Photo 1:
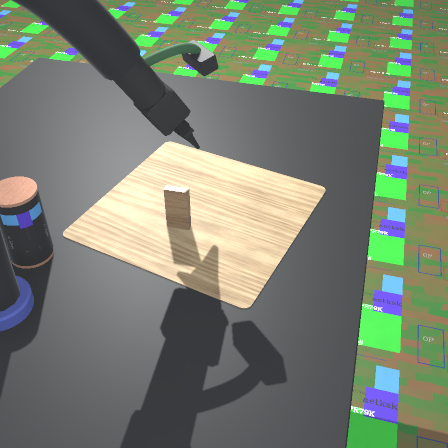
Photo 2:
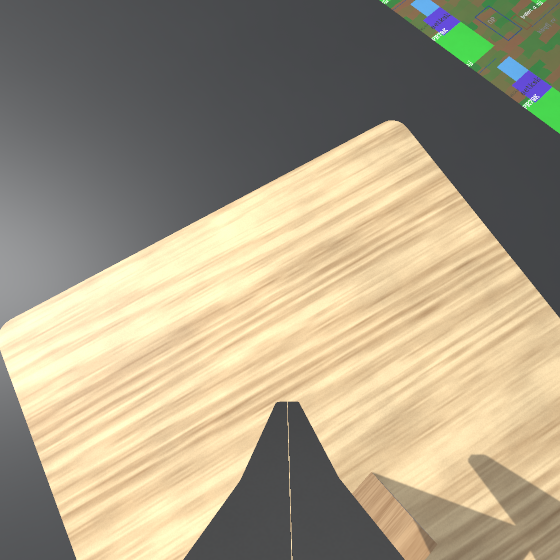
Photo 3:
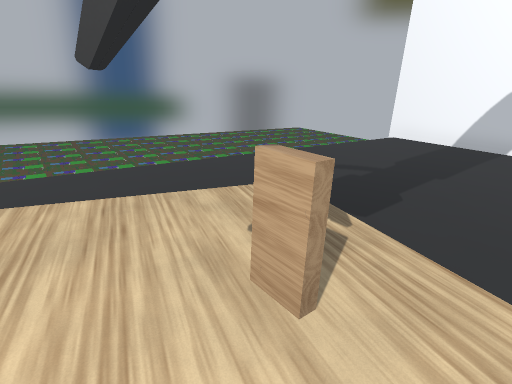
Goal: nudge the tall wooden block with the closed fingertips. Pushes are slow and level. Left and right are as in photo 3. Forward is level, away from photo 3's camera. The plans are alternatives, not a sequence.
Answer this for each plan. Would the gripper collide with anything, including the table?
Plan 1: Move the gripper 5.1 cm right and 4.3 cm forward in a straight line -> No.
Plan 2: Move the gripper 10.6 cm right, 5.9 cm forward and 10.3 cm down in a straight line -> Yes.
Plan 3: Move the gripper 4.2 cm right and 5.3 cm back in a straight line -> No.
